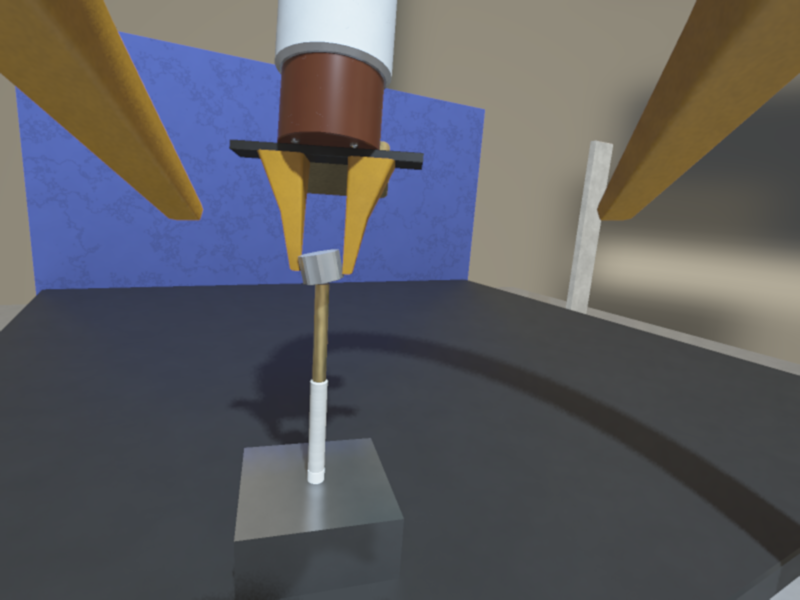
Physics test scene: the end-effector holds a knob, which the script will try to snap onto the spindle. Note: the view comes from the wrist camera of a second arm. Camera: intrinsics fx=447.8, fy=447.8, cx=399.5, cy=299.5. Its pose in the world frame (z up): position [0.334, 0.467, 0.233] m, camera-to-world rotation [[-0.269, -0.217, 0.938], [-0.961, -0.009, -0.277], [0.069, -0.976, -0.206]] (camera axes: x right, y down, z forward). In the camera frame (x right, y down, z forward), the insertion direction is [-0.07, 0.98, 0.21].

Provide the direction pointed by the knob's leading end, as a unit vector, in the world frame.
[-0.06, -0.21, -0.98]
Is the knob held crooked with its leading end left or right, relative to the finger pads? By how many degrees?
13 degrees right
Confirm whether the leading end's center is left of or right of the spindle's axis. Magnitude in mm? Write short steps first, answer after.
Leading end at (323, 280), spindle at (322, 283)
Gap along the axis ≈ 2.9 mm
Pushed straight on, it lands at (323, 285)
Its miss has a component of 1.5 px right
Scale that way ≈ 1.62 px/mm
Offset = 1.5 / 1.62 = 0.9 mm
Answer: 0.9 mm right
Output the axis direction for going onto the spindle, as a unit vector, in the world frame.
[0.00, 0.00, -1.00]
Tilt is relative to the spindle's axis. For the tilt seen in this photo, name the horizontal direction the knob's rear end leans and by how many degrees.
Left, 13°
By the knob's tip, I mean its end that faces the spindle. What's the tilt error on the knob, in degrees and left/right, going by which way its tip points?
13° right
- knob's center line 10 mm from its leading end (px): (320, 264)
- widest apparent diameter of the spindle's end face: 14 px
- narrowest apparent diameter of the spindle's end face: 3 px
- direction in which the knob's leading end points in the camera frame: [0.15, 0.97, 0.21]
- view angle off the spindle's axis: 80 degrees
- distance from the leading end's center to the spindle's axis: 4.2 mm
